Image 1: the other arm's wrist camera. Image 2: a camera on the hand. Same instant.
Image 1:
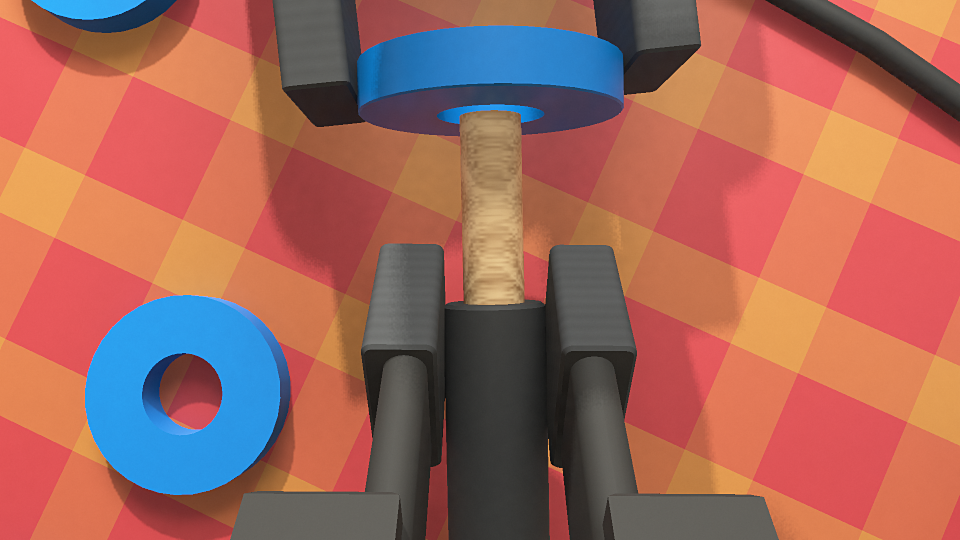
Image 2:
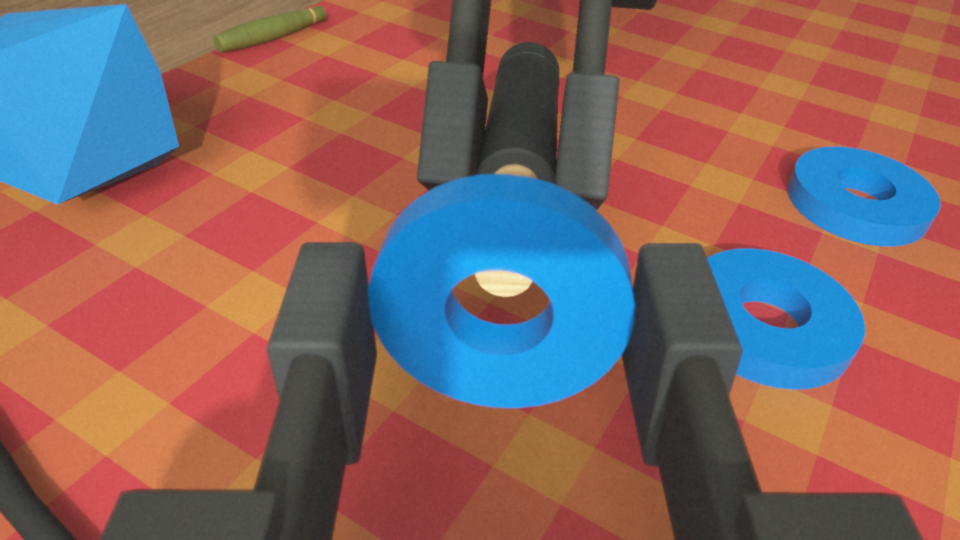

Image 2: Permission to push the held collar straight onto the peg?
Yes. It's lined up and straight, so push it straight on.
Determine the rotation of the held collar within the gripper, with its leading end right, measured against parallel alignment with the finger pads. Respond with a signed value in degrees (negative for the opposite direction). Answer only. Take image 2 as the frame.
5
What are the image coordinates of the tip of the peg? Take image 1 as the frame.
[490, 116]
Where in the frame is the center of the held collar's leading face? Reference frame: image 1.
[490, 115]
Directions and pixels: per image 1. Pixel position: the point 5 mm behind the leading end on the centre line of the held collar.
[490, 85]
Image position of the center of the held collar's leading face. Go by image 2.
[502, 284]
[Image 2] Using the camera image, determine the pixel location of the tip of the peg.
[504, 273]
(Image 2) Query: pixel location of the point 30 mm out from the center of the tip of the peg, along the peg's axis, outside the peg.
[488, 401]
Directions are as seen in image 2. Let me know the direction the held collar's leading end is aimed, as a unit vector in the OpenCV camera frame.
[0.10, -0.58, 0.81]
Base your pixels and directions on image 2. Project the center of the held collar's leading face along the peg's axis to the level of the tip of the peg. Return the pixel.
[502, 283]
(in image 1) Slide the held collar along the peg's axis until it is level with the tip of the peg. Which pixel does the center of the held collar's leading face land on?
[490, 118]
